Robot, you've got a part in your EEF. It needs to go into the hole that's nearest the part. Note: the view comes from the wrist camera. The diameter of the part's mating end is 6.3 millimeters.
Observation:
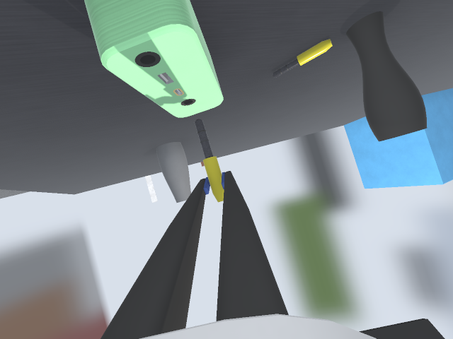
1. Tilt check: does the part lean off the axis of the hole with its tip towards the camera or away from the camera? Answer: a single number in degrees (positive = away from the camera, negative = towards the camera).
2
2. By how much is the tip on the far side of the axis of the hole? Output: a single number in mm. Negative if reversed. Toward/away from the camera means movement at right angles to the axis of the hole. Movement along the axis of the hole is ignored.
-0.5
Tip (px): [198, 120]
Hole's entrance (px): [188, 102]
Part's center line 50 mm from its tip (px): [217, 184]
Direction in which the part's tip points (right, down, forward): [-0.29, -0.95, 0.07]
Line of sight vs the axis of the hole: 68°
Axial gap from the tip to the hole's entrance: 15.1 mm
